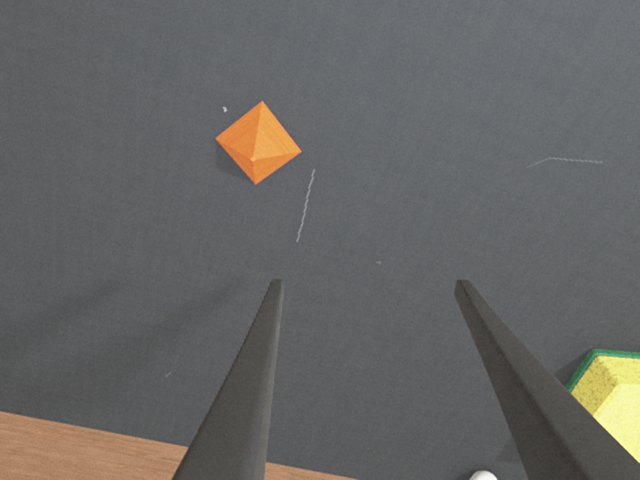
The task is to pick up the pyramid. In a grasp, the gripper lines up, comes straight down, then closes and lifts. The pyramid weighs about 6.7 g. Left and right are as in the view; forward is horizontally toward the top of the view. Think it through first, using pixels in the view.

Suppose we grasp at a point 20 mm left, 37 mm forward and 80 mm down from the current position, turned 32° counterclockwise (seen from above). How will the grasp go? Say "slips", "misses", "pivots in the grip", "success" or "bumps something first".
Open fingertips: (262, 149) and (369, 82)
Their height above the table: 14 mm
Way in: a finger hits the pyramid at (258, 159).
Answer: bumps something first
